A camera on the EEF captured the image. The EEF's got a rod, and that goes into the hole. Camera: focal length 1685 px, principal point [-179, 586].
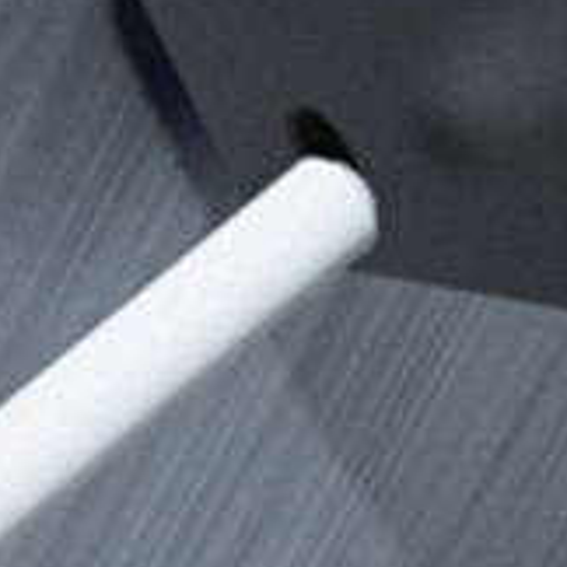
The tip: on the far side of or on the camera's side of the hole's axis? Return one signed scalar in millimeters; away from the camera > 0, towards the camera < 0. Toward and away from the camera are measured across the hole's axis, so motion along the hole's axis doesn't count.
-8.3
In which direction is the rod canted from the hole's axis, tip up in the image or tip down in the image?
up
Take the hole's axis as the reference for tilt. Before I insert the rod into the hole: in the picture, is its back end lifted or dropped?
Dropped
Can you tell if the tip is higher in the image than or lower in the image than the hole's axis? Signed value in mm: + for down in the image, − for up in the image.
+3.3
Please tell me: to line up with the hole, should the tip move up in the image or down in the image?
up
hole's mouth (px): [323, 155]
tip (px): [349, 194]
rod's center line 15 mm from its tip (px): [182, 331]
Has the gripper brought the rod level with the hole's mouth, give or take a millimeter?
no
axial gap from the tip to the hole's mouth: 3.7 mm
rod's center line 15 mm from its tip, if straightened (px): [169, 318]
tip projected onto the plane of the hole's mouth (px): [393, 164]
